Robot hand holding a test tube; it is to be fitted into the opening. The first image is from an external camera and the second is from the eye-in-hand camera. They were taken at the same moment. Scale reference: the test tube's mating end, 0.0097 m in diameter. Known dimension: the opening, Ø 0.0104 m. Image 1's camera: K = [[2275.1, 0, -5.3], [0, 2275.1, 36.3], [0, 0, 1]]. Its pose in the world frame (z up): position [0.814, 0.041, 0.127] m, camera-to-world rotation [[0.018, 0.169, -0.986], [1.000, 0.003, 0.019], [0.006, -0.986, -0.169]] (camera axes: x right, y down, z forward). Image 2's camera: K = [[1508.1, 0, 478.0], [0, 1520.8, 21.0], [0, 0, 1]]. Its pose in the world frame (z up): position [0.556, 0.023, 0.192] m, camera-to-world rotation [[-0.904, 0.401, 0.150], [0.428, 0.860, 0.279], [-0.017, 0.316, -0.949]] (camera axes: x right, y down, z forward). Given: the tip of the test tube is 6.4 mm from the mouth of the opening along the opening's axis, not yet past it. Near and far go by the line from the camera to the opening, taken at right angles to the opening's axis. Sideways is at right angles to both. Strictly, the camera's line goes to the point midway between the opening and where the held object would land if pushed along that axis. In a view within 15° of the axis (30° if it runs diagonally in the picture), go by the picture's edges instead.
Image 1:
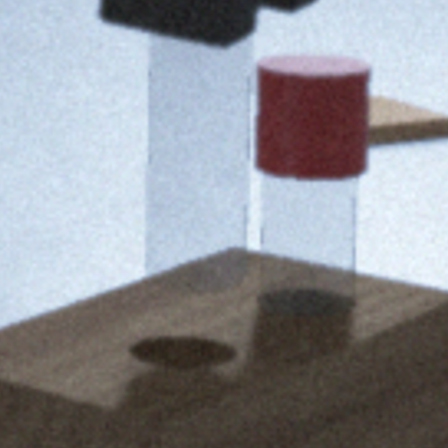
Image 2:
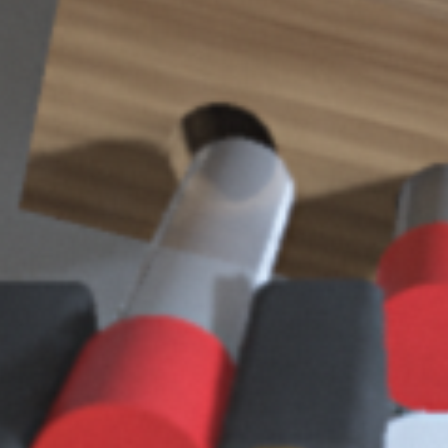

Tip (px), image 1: [195, 280]
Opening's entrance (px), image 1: [183, 351]
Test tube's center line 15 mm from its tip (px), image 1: [199, 128]
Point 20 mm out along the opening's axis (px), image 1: [187, 148]
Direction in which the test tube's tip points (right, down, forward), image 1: [-0.01, 0.99, 0.17]
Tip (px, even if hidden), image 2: [240, 184]
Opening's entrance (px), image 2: [222, 153]
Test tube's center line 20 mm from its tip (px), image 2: [197, 292]
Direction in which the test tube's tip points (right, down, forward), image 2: [0.02, -0.32, 0.95]
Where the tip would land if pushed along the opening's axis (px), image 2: [251, 155]
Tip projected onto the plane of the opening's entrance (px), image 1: [194, 344]
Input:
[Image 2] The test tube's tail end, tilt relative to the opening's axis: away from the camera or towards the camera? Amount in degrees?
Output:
0.0°
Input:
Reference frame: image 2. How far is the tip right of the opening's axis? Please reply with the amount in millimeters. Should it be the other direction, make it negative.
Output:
2.5
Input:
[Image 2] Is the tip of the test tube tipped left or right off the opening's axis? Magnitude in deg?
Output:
0.0°
